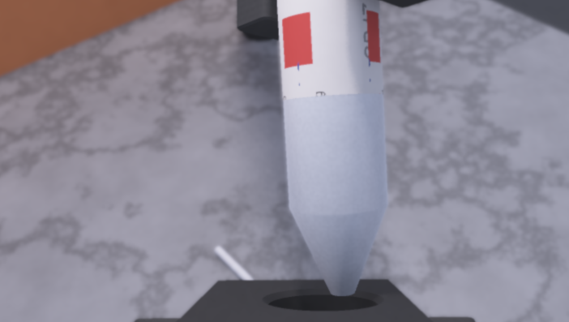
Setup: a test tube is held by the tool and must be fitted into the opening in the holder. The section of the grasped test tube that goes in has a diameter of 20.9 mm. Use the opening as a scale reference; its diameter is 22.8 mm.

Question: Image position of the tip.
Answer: (342, 292)

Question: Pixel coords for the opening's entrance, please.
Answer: (322, 298)

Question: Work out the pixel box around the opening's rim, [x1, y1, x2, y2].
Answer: [268, 289, 378, 309]

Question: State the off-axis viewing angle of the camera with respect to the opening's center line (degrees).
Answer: 80

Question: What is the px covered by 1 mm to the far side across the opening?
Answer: 0.9

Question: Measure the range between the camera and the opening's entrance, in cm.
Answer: 11.6 cm

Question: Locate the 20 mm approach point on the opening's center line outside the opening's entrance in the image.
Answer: (321, 202)

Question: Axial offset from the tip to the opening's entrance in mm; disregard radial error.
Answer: 0 mm

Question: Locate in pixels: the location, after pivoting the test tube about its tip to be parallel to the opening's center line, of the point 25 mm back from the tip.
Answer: (341, 176)

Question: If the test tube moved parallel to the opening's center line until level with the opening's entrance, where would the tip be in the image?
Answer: (342, 294)

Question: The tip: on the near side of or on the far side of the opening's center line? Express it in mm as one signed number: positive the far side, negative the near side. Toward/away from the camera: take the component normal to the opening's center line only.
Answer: 5

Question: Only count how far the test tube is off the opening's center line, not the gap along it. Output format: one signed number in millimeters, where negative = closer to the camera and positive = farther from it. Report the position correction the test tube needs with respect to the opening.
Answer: -5

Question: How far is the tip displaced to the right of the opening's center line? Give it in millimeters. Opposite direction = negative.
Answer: 4

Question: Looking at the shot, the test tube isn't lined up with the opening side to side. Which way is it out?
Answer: Right

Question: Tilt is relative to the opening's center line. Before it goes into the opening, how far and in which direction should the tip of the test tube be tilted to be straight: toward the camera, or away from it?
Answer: 7° toward the camera

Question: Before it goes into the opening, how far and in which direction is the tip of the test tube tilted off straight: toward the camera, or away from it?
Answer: 7° away from the camera
